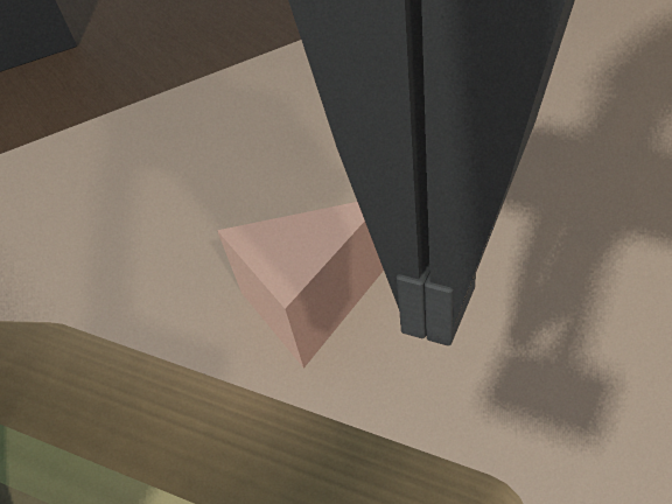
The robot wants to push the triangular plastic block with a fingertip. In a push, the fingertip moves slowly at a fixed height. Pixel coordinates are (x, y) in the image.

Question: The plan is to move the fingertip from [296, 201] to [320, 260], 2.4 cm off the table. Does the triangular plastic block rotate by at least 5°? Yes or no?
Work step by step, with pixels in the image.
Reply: In the image, it goes mostly down.
The center of mass is at [307, 274]. Projected to the push's height, it's at [305, 269].
The push's line passes right of the center of mass.
Pushing down, right of the center of mass, turns it clockwise.
Answer: Yes
